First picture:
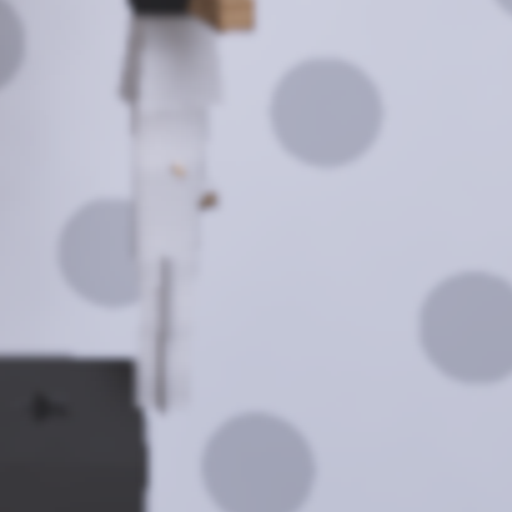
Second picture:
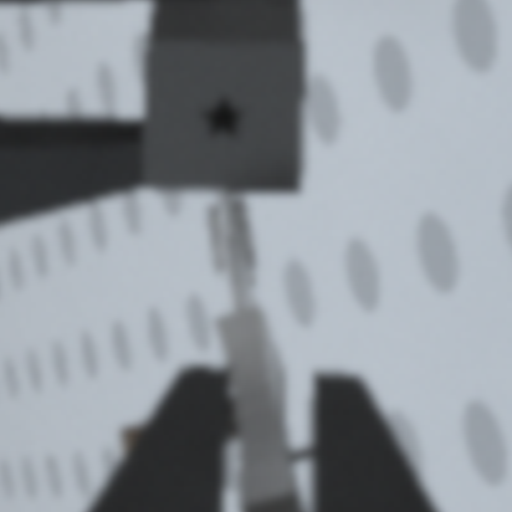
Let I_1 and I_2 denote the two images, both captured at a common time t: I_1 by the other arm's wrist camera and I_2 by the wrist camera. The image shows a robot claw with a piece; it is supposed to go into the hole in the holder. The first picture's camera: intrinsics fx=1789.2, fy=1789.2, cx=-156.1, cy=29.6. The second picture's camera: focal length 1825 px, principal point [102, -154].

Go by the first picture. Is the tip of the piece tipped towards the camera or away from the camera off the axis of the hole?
towards
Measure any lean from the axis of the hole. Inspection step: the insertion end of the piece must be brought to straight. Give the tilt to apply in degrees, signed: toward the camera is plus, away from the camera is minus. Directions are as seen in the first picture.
-5°
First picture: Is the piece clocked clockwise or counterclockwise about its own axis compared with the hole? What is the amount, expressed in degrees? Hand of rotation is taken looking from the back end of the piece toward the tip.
Hard to tell from this view: somewhere between 5° counterclockwise and 34° counterclockwise. A closer look or another angle would help.
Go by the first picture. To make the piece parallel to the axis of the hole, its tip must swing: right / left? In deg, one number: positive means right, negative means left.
0
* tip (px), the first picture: [163, 403]
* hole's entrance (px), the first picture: [45, 405]
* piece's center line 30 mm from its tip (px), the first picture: [171, 58]
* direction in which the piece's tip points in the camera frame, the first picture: [0.03, 0.96, 0.28]
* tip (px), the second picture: [227, 207]
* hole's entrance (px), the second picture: [224, 119]
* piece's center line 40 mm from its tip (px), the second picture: [263, 432]
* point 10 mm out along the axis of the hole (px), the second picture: [223, 162]
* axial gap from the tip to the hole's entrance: 0 mm
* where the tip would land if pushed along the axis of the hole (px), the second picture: [227, 205]
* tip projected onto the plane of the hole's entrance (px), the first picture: [163, 406]
